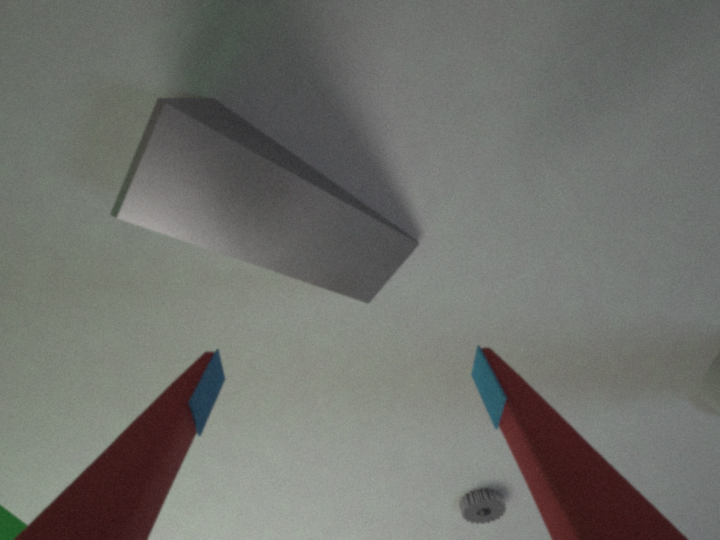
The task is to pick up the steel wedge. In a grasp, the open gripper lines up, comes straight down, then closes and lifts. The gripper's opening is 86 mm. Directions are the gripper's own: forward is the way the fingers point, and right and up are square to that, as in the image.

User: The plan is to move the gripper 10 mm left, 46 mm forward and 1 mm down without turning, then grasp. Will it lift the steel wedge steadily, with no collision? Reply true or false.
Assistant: false
